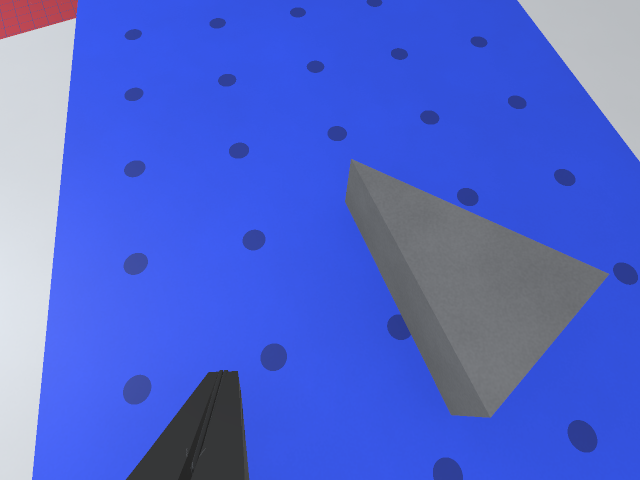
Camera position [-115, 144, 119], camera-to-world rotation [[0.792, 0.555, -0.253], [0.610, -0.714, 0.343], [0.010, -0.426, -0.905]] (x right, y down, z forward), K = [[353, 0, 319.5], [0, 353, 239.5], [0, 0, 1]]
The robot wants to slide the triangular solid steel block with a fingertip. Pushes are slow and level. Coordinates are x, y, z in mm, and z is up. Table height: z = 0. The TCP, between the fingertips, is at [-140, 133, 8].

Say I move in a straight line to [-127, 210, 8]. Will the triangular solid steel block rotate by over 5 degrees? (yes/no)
yes
